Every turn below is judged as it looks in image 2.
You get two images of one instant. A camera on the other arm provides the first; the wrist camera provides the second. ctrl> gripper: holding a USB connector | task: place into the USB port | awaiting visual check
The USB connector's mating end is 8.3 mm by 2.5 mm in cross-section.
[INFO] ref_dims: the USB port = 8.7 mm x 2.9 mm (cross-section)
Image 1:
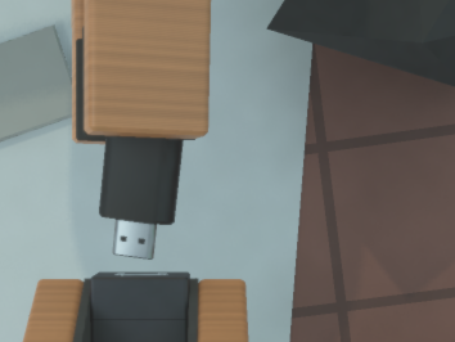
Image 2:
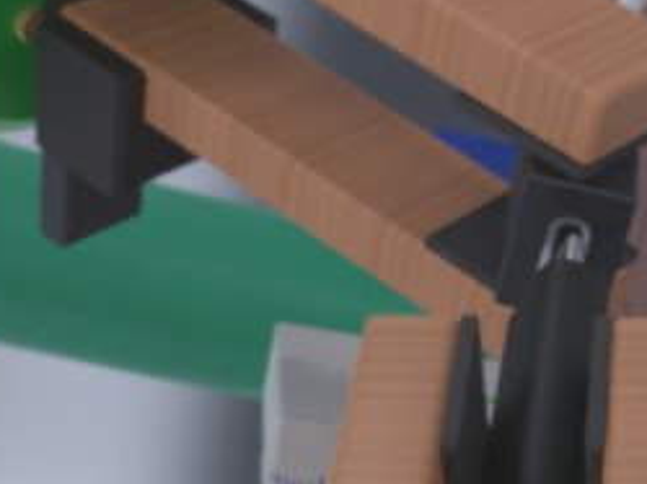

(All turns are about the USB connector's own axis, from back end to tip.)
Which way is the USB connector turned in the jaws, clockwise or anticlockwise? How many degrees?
26° clockwise
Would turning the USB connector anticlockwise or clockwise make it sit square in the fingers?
anticlockwise
